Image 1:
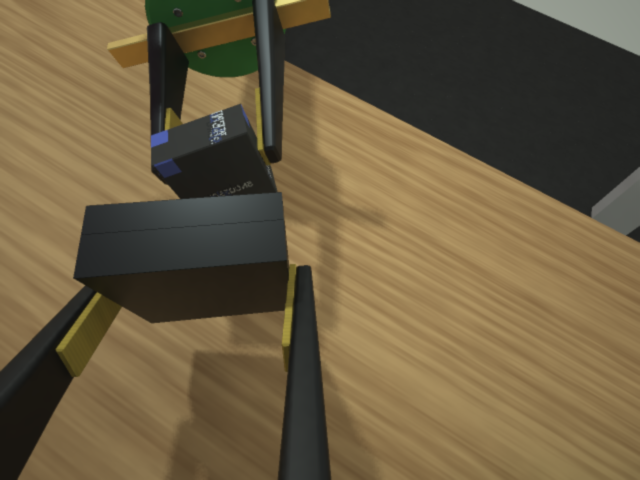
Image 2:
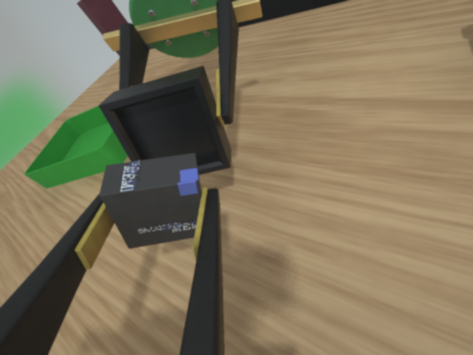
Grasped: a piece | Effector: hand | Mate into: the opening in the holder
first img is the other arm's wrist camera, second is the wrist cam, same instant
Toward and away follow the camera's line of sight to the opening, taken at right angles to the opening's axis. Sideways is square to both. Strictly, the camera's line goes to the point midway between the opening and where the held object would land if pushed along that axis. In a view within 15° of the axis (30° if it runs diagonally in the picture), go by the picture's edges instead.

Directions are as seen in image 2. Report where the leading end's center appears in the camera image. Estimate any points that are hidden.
(161, 188)

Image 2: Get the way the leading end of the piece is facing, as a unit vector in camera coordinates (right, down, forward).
[-0.19, -0.67, 0.72]

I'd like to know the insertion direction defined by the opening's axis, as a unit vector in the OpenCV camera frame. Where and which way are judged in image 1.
[0.11, 0.90, -0.42]

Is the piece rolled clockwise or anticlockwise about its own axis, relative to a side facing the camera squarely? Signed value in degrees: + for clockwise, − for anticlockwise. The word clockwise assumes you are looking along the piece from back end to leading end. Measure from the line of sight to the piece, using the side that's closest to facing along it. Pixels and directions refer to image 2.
-12.9

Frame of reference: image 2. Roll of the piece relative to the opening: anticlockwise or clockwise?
clockwise

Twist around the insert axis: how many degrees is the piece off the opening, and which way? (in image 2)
13.0°, clockwise

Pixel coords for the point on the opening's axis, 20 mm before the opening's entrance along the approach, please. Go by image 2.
(161, 156)

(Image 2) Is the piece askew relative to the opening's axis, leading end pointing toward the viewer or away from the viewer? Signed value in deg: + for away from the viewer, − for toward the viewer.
-2.4

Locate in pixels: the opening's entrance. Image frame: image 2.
(169, 139)

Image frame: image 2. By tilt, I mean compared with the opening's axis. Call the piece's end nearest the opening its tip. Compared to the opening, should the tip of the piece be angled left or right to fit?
Right.

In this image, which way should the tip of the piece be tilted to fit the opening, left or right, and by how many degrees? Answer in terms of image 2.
Right, 13.1 degrees

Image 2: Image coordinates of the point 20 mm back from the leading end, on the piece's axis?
(160, 217)

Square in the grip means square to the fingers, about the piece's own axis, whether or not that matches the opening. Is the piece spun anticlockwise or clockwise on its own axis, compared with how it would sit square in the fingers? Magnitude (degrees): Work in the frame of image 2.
clockwise, 0.8 degrees

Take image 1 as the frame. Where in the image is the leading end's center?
(221, 182)

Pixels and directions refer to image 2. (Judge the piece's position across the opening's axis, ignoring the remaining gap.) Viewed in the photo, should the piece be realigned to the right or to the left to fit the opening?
Left

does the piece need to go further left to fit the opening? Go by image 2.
yes

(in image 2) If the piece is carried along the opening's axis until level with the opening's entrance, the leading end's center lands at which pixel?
(172, 156)

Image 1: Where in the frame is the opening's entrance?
(208, 237)

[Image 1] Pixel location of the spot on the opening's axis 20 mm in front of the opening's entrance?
(208, 193)

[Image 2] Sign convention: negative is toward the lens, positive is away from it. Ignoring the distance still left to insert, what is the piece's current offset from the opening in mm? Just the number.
10

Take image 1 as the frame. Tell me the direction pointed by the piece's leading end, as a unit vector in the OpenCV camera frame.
[0.26, 0.79, -0.56]

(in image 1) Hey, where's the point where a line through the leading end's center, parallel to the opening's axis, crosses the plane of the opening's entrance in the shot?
(220, 248)

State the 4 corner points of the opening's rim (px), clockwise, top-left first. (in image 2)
(112, 112), (192, 90), (219, 162), (150, 179)

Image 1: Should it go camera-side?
Yes.

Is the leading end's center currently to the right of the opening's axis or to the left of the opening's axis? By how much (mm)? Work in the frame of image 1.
right, 5 mm
